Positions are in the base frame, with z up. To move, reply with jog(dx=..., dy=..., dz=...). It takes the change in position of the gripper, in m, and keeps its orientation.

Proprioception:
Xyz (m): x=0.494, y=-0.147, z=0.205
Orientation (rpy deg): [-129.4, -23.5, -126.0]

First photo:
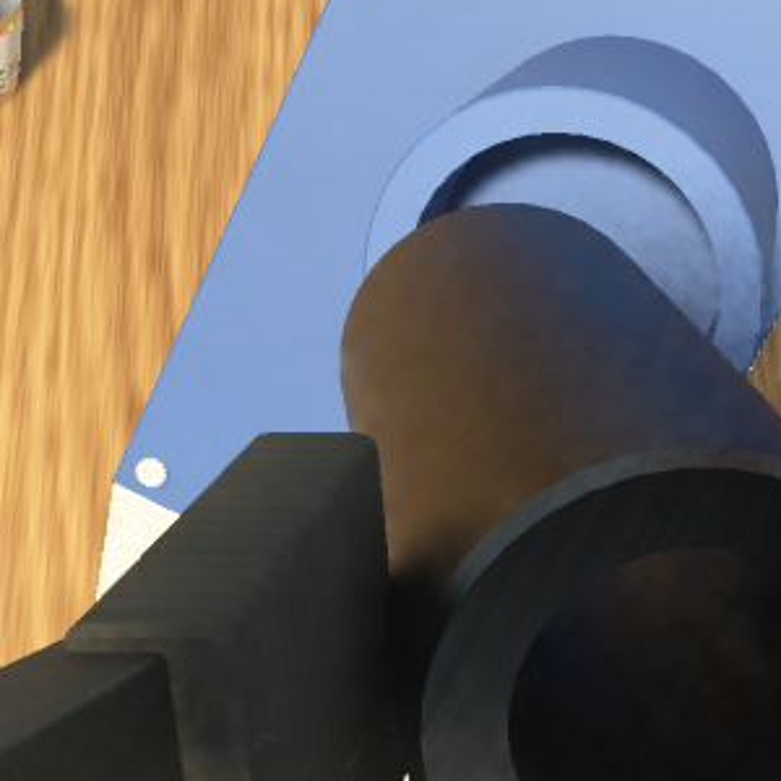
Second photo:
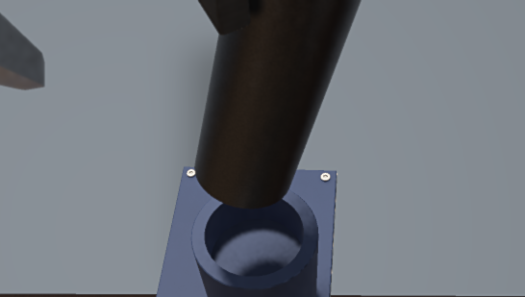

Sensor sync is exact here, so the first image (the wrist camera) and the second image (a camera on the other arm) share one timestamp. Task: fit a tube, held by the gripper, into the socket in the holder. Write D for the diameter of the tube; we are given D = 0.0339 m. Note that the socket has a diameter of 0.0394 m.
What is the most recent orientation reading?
[-129.4, -23.5, -126.0]
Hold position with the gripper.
jog(dx=0.000, dy=0.000, dz=0.000)
